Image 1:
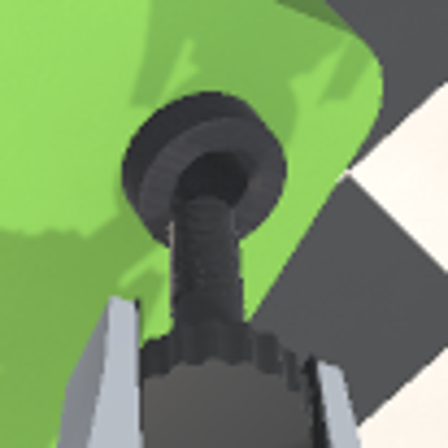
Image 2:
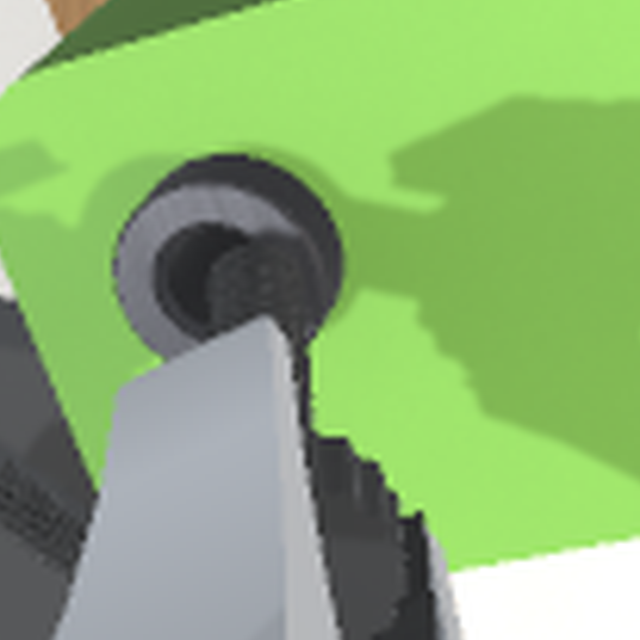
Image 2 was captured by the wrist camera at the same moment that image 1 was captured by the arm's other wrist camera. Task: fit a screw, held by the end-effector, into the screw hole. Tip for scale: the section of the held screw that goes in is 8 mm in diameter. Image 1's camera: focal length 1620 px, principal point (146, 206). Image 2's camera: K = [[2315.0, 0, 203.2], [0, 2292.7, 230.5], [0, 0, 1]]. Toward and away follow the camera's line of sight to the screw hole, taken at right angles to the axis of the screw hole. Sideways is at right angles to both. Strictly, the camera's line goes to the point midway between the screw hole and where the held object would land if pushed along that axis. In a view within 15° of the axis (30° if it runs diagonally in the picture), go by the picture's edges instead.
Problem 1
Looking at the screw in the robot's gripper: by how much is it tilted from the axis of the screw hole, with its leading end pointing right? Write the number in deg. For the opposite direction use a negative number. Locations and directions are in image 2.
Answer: -16
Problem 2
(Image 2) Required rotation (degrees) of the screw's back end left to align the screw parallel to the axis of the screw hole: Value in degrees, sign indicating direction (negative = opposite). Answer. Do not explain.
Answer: 16
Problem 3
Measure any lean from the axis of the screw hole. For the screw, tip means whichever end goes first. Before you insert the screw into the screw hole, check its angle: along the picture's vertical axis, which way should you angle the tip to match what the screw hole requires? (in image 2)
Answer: Down
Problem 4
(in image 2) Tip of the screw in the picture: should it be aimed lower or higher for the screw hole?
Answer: lower
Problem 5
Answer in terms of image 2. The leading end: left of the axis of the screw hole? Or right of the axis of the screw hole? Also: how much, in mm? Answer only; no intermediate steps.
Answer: Right, 3.6 mm
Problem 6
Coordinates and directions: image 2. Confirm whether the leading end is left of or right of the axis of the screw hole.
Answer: Right
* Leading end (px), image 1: (203, 223)
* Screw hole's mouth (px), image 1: (215, 189)
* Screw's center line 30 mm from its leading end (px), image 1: (212, 401)
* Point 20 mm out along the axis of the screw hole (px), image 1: (288, 290)
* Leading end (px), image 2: (255, 281)
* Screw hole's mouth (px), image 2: (217, 284)
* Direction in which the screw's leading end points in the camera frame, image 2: [0.00, -0.57, 0.82]
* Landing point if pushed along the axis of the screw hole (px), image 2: (260, 274)
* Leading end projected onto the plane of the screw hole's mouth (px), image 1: (198, 217)
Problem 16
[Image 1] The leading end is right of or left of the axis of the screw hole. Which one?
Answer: Left
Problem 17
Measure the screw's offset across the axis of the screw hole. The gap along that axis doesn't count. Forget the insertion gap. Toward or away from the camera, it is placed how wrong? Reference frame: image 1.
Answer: Too far away from the camera
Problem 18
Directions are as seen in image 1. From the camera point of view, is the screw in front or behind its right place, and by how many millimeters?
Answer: Behind, 1.9 mm
